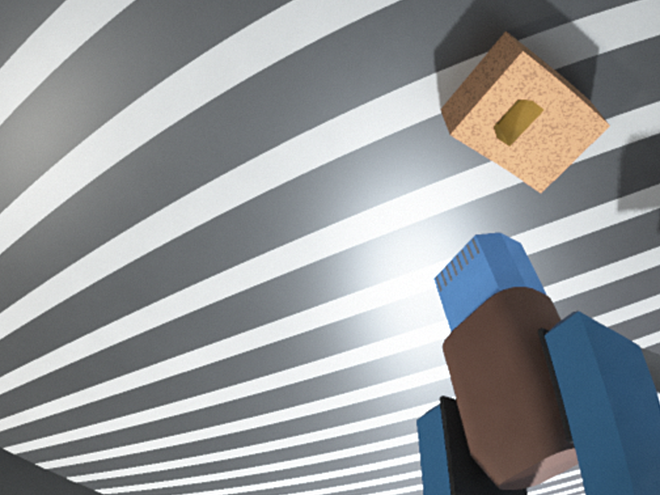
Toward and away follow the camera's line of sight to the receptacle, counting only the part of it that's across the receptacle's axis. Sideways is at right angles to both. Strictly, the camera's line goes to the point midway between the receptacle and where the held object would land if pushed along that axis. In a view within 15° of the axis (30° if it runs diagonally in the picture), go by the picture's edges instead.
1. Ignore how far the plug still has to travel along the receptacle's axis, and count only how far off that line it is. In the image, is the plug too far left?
Yes
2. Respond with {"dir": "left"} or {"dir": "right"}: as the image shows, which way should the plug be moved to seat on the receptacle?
{"dir": "right"}
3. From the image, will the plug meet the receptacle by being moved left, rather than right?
No
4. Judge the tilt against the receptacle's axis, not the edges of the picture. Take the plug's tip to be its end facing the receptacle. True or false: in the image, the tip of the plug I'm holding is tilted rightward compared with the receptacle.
False
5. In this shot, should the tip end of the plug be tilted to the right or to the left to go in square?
It should be tilted to the right.
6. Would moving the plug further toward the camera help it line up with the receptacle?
No
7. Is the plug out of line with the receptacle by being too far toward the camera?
Yes
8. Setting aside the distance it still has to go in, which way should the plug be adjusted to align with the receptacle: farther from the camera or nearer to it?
Farther
